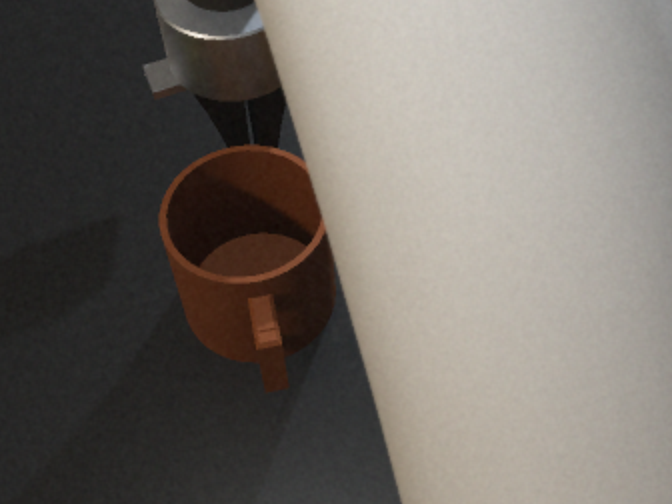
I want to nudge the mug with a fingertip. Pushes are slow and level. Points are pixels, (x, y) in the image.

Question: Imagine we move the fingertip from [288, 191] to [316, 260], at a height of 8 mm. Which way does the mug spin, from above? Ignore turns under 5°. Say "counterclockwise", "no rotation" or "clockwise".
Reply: clockwise

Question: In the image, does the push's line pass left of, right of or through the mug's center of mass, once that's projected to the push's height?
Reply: Right of it

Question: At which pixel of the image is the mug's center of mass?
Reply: [255, 271]

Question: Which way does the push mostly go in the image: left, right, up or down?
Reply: down
